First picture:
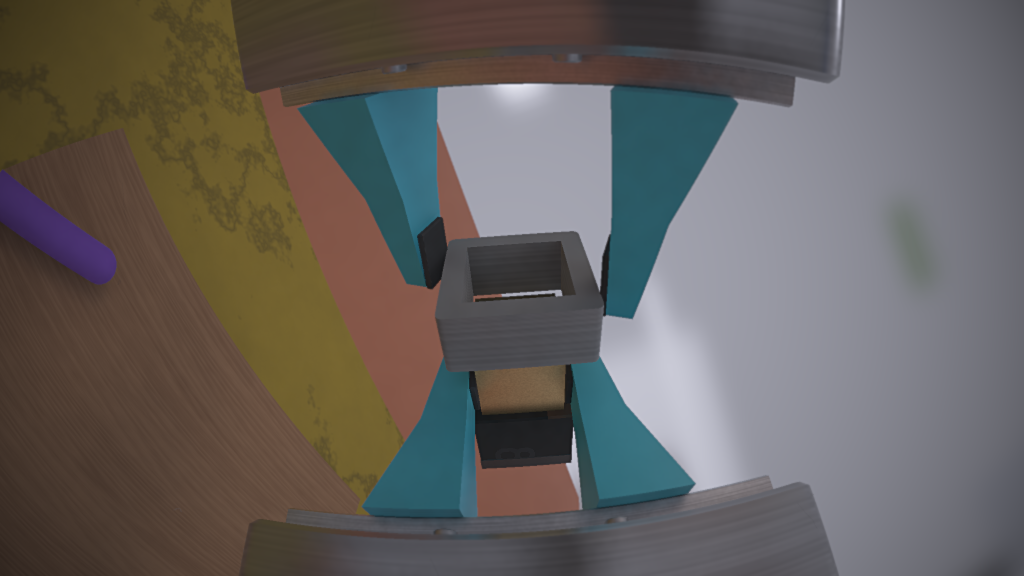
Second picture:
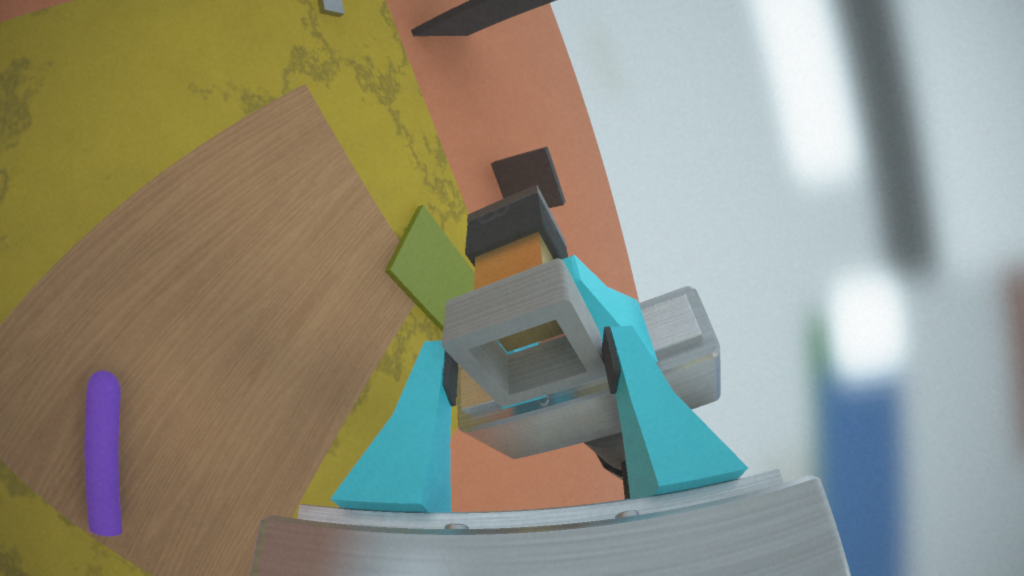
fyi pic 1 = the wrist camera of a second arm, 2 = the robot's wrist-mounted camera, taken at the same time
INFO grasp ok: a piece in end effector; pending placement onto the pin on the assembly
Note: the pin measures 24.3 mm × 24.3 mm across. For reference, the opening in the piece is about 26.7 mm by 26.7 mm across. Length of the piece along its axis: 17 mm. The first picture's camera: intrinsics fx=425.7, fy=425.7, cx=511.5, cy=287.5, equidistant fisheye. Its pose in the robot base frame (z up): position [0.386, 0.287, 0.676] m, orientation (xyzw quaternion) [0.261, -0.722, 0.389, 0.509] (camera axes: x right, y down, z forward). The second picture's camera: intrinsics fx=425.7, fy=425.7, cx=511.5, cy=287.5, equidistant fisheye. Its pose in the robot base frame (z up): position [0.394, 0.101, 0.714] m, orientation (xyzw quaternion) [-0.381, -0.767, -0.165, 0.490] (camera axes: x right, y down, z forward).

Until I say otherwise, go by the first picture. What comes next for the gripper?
It's lined up and straight, so guide it straight on.
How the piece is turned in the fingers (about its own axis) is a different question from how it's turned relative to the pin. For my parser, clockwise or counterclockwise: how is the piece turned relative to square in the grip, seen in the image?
counterclockwise
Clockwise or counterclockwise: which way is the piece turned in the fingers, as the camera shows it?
counterclockwise
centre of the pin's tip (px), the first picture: [516, 320]
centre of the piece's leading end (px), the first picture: [519, 320]
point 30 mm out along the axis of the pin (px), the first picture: [509, 223]
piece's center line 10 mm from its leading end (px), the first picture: [517, 290]
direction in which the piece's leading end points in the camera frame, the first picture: [0.06, 0.83, 0.56]
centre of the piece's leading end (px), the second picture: [526, 319]
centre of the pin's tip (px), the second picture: [524, 319]
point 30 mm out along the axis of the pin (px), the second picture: [530, 399]
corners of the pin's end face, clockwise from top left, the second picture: [472, 308], [545, 281], [573, 330], [507, 352]
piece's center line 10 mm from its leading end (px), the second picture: [528, 343]
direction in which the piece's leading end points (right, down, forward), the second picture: [-0.03, -0.68, 0.73]
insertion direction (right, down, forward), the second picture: [-0.03, -0.68, 0.73]
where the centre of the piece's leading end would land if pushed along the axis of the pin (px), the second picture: [526, 319]
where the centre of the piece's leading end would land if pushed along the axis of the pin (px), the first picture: [519, 320]
